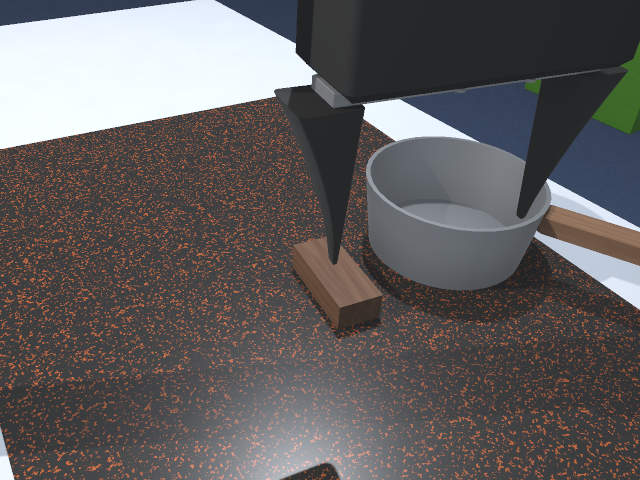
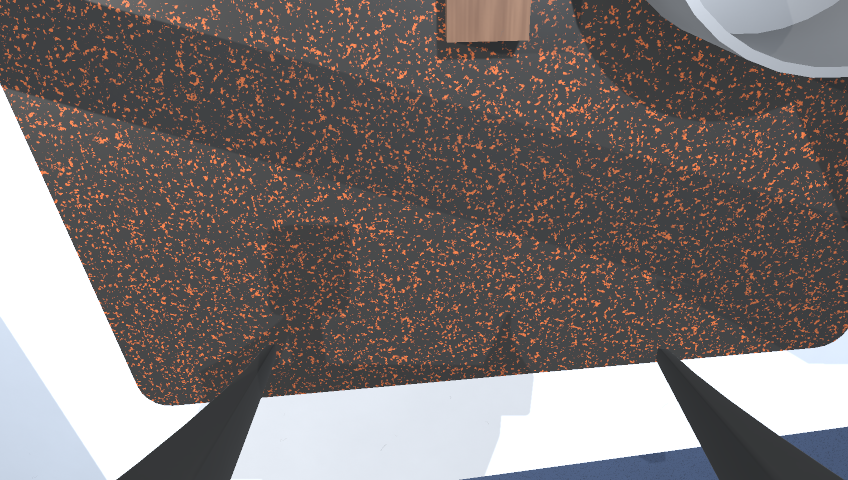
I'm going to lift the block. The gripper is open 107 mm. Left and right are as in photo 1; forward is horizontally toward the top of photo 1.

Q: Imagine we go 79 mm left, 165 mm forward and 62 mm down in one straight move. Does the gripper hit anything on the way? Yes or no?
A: No
